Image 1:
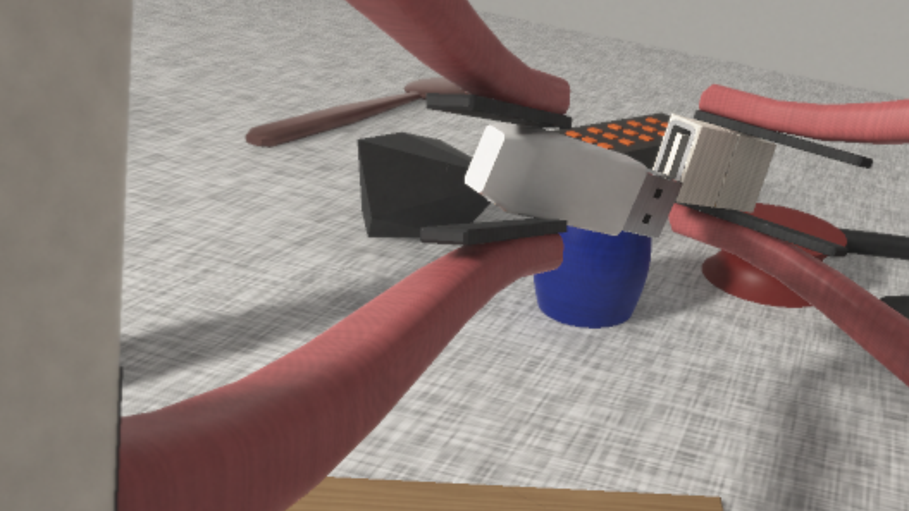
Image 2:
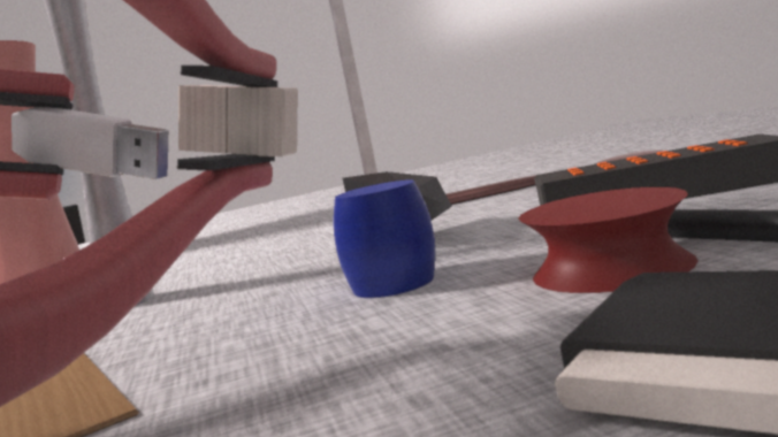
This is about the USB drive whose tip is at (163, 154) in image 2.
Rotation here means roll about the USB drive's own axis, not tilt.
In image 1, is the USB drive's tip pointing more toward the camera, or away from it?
away
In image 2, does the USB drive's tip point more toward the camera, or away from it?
toward
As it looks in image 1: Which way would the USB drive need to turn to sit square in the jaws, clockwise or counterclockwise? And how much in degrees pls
counterclockwise, 20.1°
